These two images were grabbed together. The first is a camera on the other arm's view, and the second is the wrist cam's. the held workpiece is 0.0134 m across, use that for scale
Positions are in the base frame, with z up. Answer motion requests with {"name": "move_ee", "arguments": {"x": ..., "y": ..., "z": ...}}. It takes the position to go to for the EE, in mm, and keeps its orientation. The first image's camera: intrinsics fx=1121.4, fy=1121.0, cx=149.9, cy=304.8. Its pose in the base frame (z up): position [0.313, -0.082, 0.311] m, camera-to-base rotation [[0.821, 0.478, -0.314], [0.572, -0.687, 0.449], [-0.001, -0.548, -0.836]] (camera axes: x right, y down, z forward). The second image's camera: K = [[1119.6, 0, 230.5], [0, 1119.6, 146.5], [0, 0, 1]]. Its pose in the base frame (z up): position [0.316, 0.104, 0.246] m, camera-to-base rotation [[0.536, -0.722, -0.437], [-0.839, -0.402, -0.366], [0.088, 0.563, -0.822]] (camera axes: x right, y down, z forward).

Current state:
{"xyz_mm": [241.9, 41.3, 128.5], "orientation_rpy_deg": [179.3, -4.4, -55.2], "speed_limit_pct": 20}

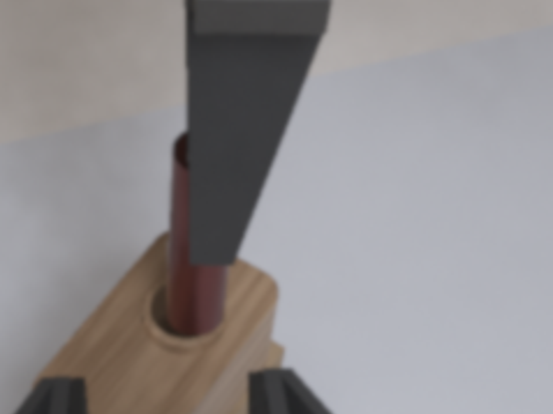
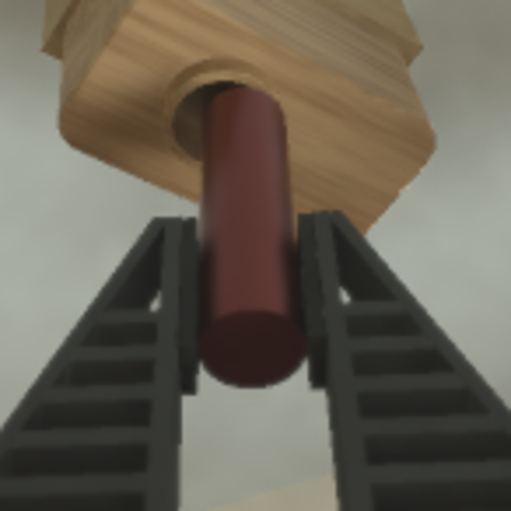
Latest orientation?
[179.3, -4.4, -55.2]

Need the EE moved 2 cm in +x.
{"name": "move_ee", "arguments": {"x": 261.9, "y": 41.3, "z": 128.5}}

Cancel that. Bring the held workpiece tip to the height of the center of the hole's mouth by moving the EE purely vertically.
{"name": "move_ee", "arguments": {"x": 241.9, "y": 41.3, "z": 125.0}}
